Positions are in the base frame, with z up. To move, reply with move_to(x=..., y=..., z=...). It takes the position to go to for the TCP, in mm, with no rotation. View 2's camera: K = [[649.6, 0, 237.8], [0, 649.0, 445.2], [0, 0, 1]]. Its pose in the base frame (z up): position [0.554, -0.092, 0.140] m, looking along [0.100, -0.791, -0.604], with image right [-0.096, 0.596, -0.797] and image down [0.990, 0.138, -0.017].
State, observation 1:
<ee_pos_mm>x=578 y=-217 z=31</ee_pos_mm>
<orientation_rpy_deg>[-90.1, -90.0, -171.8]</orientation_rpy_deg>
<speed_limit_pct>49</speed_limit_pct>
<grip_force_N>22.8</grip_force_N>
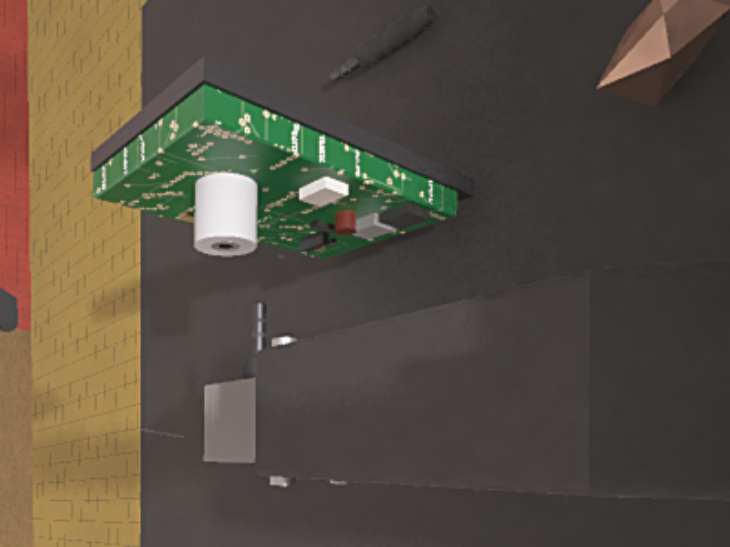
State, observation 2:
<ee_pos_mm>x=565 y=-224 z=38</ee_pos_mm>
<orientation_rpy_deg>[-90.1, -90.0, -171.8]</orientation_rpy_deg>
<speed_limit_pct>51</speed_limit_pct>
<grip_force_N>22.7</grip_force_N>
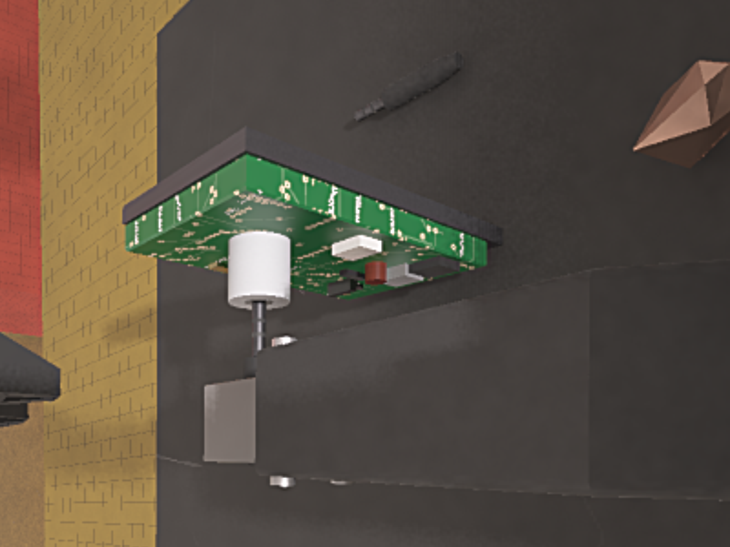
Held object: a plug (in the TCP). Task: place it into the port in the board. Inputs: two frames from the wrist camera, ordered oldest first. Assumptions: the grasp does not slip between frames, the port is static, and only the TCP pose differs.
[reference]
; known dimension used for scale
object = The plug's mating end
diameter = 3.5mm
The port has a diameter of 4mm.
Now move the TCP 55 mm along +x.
move_to(x=620, y=-224, z=38)

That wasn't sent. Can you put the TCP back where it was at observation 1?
move_to(x=578, y=-217, z=31)
